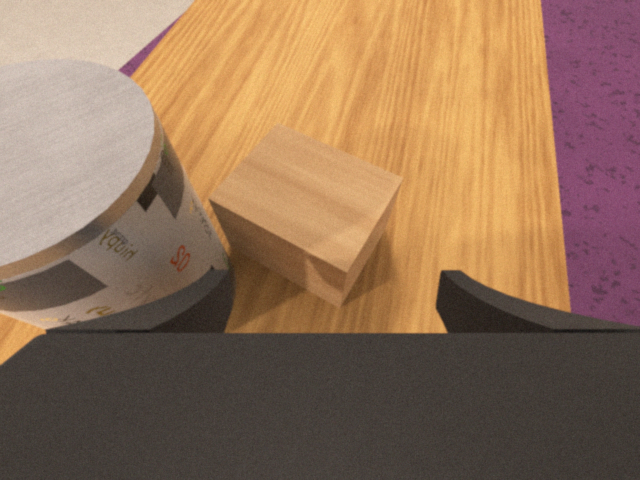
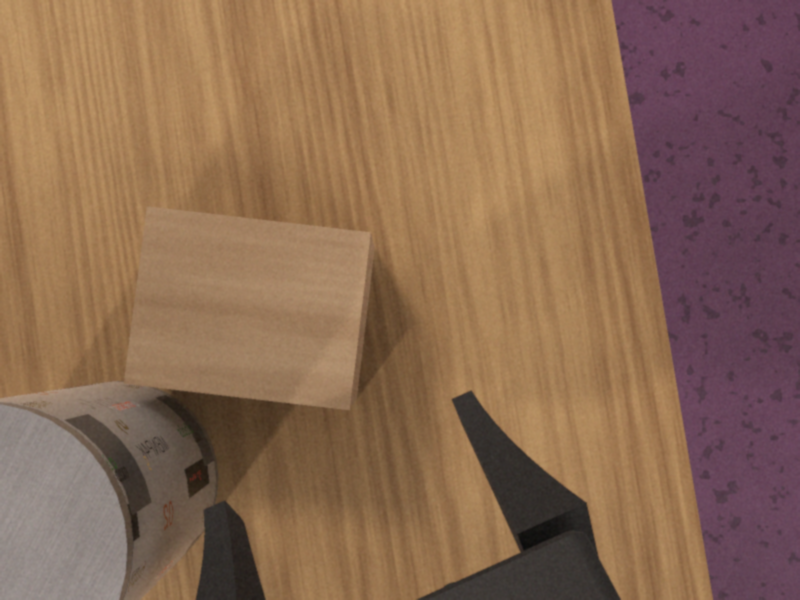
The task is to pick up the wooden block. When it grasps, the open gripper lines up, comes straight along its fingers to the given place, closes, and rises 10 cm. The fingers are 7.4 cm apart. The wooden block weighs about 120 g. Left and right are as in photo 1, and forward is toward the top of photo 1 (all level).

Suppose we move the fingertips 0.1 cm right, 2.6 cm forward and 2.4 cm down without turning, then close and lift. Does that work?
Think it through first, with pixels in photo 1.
Open fingertips: [252, 252] and [415, 252]
Their height above the table: 3.8 cm
Way in: clear.
The fingers overlap it by 1.6 cm from their tips.
They meet a corner or a slope.
That's too steep for friction to hold.
Answer: No

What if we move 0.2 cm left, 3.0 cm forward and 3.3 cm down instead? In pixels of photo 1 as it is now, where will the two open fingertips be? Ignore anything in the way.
[249, 254] and [401, 254]

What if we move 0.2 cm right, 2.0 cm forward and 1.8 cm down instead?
[251, 259] and [421, 259]

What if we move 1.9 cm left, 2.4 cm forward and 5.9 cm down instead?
[225, 285] and [362, 285]

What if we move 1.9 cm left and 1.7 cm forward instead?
[187, 246] and [382, 247]

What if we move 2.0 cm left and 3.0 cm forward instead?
[190, 217] and [376, 217]

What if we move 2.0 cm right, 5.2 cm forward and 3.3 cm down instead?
[296, 216] and [440, 217]

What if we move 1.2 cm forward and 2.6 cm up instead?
[217, 221] and [458, 222]

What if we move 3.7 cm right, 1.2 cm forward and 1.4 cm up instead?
[336, 240] and [552, 241]
